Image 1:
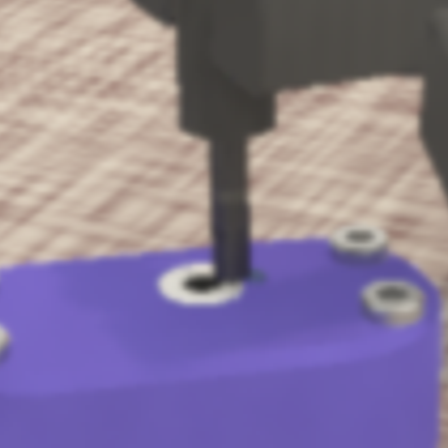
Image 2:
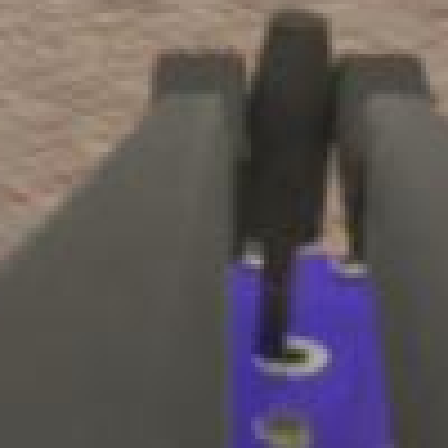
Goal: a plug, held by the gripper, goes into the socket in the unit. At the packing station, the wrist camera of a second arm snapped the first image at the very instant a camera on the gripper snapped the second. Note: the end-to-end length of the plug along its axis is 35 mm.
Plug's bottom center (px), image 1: (231, 279)
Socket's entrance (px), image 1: (202, 284)
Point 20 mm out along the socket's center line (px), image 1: (197, 67)
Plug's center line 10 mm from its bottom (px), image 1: (228, 169)
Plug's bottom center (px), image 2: (270, 357)
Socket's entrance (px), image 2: (290, 357)
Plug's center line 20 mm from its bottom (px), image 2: (285, 172)
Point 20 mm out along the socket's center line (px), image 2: (294, 173)
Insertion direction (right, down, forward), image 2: [-0.06, 0.95, 0.29]
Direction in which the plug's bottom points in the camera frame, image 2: [-0.12, 0.95, 0.30]
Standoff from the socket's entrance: 1 mm
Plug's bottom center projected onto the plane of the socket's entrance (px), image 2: (269, 366)
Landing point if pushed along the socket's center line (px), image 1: (232, 289)
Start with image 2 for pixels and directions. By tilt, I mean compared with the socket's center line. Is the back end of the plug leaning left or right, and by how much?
Right, 3.4°
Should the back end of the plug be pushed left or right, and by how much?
Left, 3.4°
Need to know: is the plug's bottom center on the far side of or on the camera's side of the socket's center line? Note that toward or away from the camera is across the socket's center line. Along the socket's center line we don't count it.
Camera's side
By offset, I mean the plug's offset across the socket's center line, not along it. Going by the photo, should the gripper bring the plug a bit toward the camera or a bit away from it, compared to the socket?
A bit away from the camera, 2 mm.
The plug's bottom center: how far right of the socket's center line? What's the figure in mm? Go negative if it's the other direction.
-2
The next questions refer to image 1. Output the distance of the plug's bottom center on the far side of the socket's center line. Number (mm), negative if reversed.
-1
